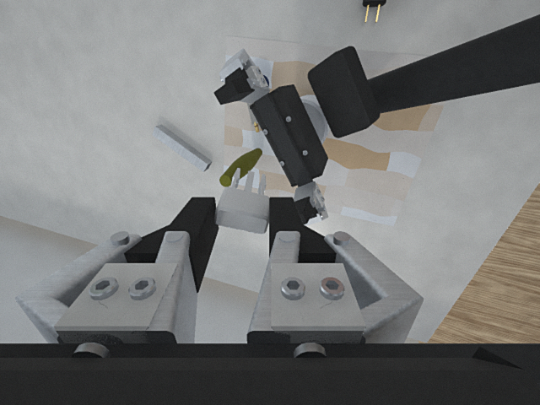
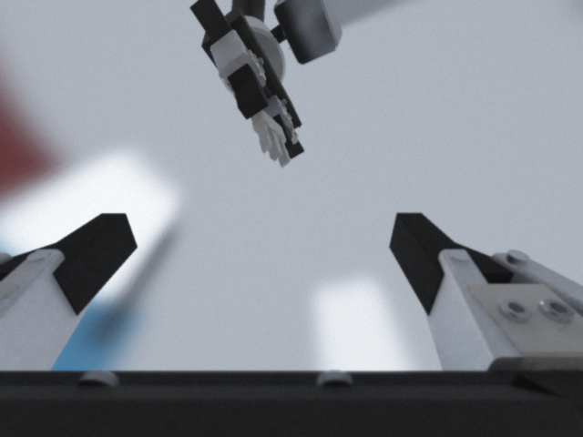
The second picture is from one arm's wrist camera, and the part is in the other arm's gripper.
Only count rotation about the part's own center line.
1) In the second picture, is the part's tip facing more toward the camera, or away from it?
Toward
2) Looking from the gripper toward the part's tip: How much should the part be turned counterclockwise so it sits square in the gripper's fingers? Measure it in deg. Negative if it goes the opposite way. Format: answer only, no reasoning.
14
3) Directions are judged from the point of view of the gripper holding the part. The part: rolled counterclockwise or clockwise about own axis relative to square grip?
Clockwise
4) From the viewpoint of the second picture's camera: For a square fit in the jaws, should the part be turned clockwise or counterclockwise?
Clockwise
